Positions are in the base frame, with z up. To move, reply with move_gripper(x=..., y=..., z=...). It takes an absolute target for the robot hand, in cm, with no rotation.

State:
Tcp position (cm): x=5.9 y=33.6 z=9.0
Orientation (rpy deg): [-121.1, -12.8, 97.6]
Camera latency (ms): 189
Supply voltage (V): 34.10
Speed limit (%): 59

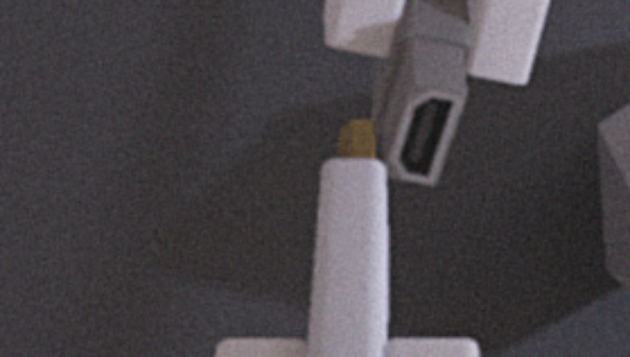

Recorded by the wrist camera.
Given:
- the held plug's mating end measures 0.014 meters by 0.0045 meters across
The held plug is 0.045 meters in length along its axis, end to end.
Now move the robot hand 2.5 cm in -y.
move_gripper(x=5.9, y=31.1, z=9.0)
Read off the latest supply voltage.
34.10 V
